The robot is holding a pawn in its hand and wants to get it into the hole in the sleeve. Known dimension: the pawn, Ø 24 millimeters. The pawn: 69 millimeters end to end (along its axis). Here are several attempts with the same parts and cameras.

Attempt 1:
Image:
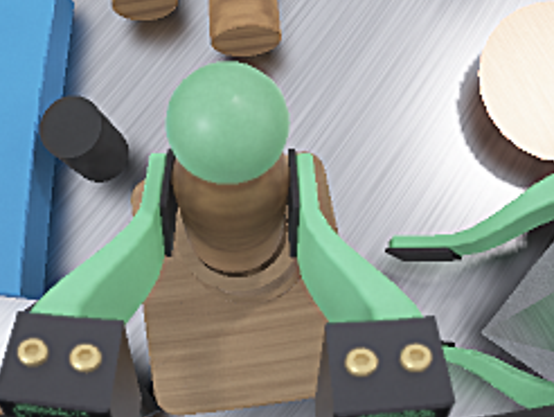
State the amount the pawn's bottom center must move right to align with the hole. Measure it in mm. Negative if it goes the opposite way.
0.0

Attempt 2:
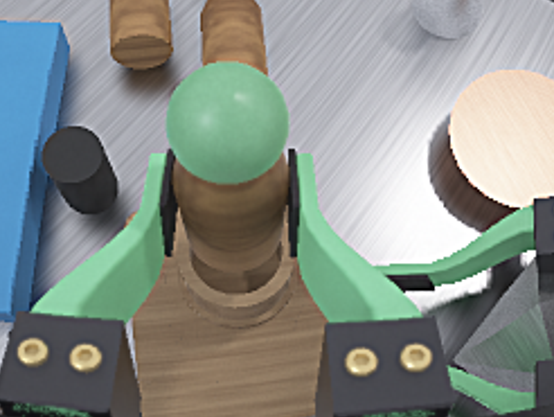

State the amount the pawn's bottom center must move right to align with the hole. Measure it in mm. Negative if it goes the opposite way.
0.0

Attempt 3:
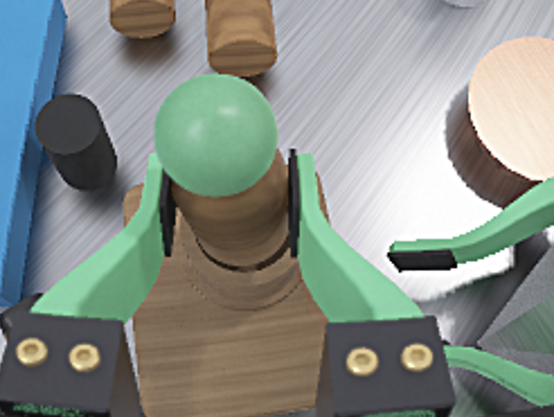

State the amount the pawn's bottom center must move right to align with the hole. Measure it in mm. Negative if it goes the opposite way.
+0.6

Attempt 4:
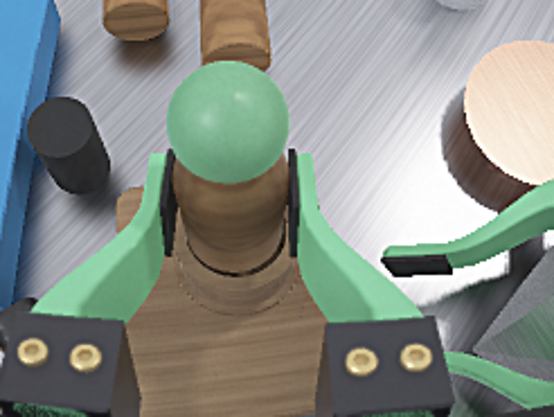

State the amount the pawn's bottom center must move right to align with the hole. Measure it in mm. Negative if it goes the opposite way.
+0.5

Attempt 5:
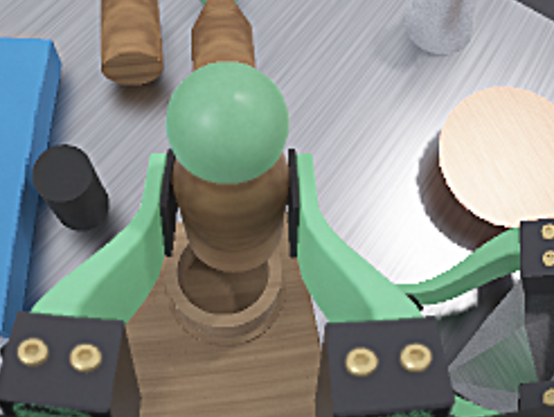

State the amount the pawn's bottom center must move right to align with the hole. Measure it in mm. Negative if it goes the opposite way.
-4.2

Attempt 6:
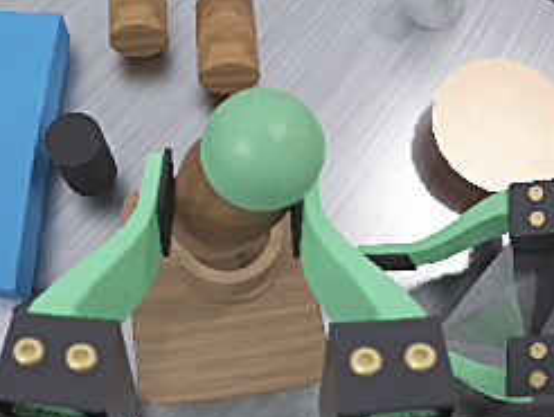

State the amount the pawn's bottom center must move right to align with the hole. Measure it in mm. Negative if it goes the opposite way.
+3.1

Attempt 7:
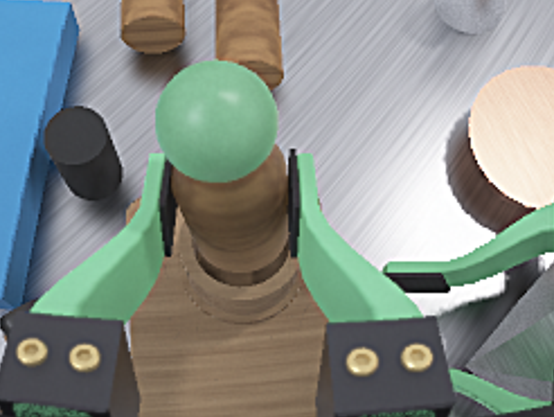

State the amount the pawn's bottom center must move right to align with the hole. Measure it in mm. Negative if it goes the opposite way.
0.0

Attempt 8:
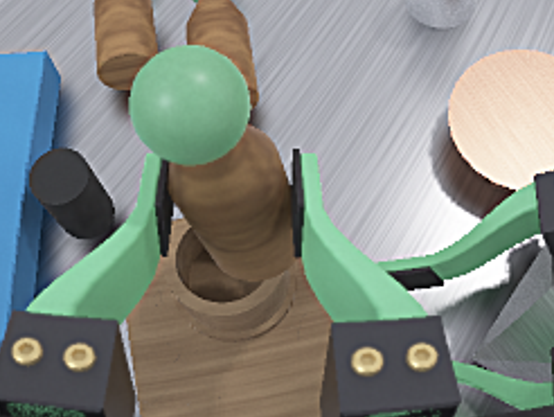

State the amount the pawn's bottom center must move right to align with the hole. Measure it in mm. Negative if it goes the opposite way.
-10.0
